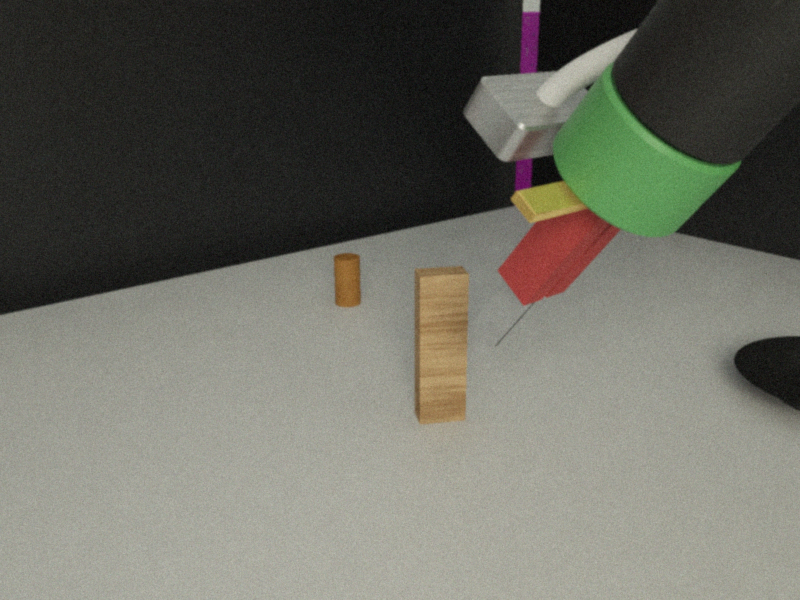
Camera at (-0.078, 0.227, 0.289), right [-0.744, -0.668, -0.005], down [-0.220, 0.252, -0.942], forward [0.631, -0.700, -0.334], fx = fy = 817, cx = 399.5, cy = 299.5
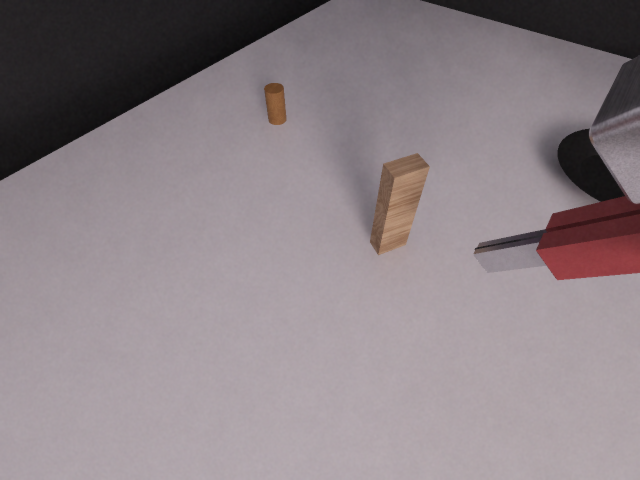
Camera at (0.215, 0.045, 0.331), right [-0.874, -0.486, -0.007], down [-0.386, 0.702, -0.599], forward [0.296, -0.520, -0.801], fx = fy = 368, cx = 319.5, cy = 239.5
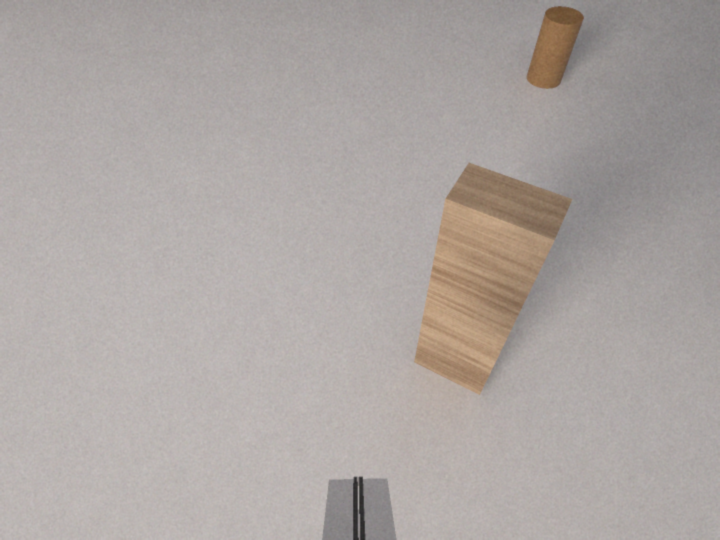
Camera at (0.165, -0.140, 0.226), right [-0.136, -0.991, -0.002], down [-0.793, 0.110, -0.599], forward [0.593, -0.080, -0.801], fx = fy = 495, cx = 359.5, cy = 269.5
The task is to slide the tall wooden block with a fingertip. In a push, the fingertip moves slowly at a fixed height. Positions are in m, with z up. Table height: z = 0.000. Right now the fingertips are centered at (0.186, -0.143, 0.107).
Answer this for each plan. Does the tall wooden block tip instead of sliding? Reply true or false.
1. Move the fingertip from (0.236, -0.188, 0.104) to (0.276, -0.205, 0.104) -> true
